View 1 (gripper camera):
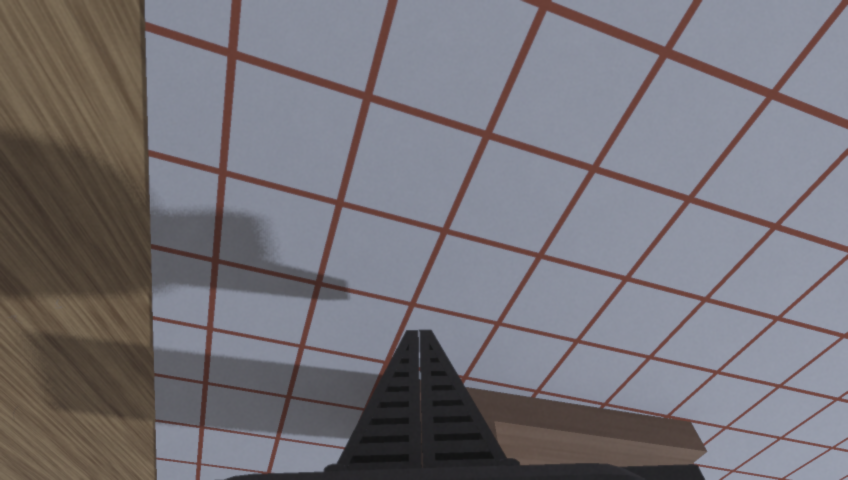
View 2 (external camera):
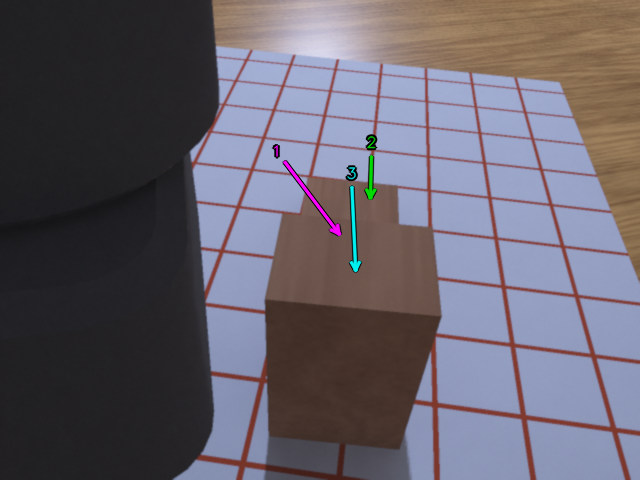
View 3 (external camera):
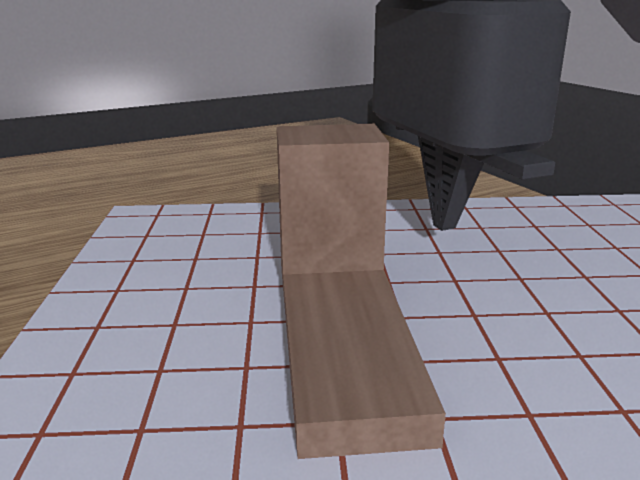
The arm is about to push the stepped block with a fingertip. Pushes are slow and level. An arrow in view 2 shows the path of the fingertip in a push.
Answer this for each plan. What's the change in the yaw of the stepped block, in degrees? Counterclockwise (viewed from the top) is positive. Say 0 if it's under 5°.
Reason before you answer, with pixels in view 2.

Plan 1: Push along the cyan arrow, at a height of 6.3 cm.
Center of mass: (345, 305)
Path: (351, 187) to (355, 270)
The line of the push goes through the center of mass.
That leaves almost no lever to turn it.
Answer: 0
